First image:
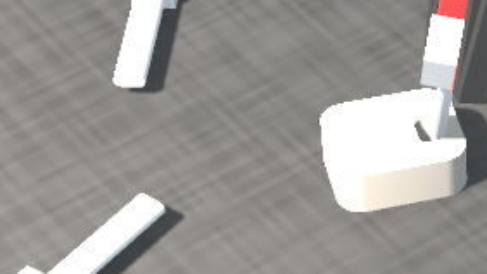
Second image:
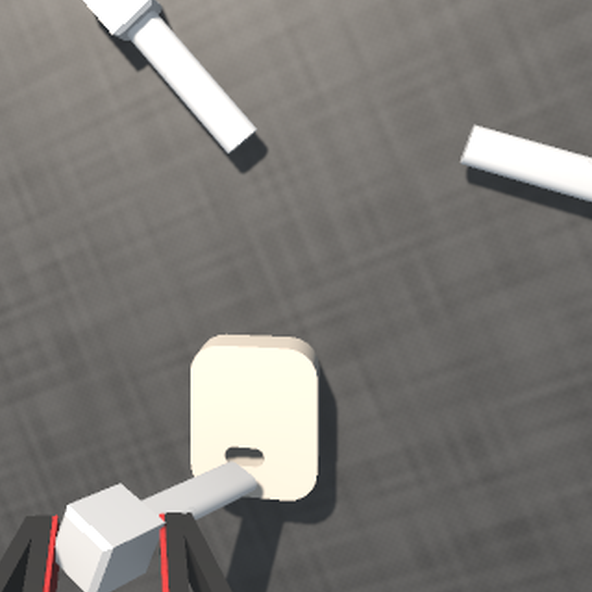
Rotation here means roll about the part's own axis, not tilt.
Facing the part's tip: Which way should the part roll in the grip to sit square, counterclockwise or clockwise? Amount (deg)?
Clockwise, 26 deg

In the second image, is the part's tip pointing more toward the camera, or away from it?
Away

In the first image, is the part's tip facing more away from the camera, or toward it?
Away
